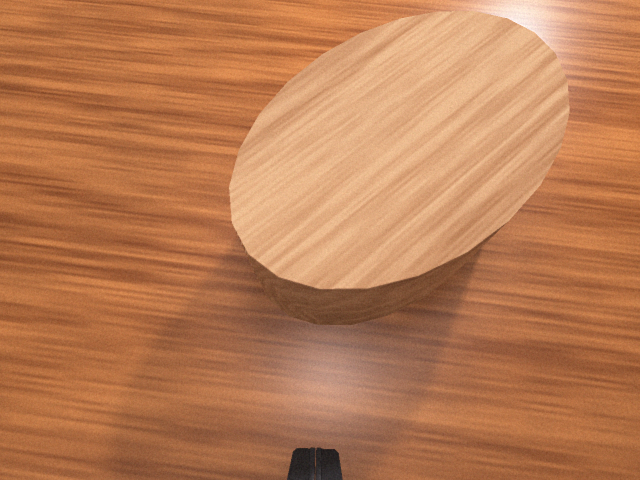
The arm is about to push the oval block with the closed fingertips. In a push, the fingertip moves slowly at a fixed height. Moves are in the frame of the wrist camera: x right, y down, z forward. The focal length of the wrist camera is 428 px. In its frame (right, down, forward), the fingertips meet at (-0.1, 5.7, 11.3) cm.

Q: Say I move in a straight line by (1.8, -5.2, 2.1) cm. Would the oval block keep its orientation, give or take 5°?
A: Yes
